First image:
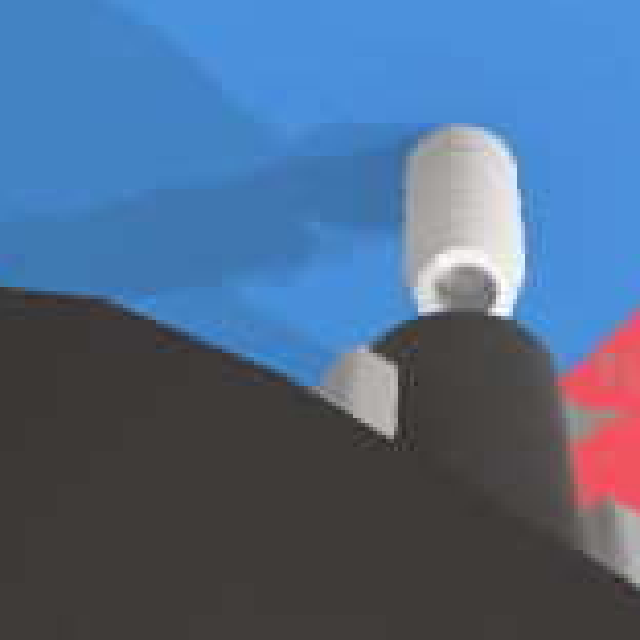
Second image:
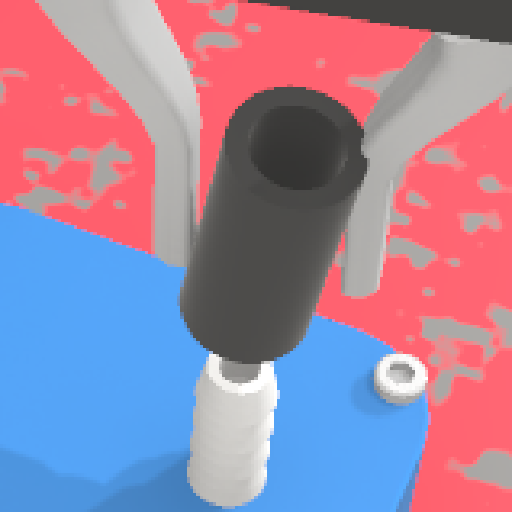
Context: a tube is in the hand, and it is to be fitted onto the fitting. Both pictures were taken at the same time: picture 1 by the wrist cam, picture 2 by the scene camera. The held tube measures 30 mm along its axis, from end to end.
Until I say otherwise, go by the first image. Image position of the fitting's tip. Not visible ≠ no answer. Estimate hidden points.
[465, 293]

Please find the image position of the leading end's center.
[456, 395]

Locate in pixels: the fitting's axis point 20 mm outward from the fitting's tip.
[471, 434]

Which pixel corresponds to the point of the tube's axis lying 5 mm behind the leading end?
[460, 442]

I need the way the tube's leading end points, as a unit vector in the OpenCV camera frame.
[-0.07, -0.65, 0.75]

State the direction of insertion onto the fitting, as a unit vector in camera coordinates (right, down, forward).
[-0.03, -0.55, 0.84]

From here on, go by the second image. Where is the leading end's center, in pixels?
[245, 306]

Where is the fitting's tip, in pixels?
[239, 366]

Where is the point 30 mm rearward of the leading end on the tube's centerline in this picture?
[296, 149]

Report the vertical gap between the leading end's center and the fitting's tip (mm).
12.9 mm

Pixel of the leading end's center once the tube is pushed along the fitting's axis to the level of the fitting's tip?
[236, 377]

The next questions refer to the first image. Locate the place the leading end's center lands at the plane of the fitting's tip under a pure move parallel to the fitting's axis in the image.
[453, 308]

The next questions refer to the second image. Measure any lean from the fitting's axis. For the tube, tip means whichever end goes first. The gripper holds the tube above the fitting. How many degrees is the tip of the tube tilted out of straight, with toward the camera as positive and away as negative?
-6°

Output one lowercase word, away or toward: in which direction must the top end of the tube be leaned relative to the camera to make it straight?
away

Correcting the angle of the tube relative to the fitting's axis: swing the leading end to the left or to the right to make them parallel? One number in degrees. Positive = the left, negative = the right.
-6

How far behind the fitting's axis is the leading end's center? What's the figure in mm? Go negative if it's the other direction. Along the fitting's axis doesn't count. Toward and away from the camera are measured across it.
-1.4

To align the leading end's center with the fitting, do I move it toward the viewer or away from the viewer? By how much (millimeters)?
Away, 1.4 mm
